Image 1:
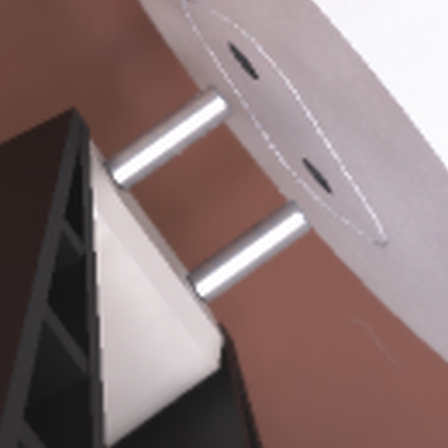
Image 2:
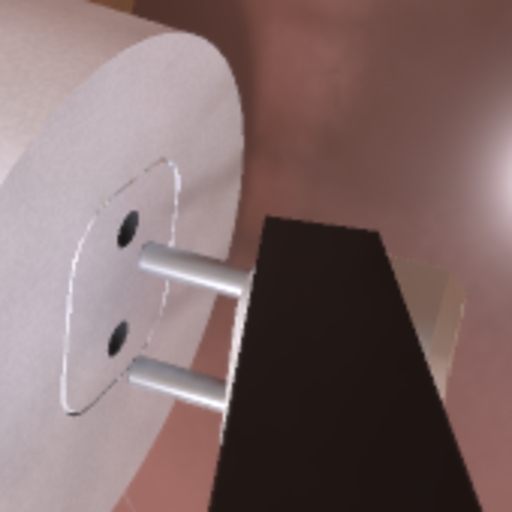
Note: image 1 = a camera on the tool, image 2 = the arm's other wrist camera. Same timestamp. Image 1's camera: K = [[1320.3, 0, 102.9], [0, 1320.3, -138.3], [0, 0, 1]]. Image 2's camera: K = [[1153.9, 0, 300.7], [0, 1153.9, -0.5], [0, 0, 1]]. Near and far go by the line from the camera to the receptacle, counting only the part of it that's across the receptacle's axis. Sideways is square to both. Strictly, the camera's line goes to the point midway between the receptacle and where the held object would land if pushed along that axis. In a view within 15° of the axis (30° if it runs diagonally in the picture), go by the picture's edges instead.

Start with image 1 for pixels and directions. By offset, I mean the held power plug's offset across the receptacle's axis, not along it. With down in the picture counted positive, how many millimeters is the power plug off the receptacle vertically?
2 mm
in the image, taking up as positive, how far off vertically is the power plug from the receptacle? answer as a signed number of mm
-2 mm
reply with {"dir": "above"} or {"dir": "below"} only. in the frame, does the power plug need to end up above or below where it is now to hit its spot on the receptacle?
{"dir": "above"}
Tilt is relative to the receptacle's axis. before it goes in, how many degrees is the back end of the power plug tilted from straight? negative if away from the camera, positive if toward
-7.8°
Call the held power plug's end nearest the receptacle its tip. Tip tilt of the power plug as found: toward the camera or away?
As found, the tip is tilted 7.8° toward the camera.
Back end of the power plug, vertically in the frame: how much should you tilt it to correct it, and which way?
3.7°, down
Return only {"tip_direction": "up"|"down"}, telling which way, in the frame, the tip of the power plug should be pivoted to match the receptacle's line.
{"tip_direction": "up"}
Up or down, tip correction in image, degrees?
Up 3.7°
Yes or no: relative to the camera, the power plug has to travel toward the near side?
No
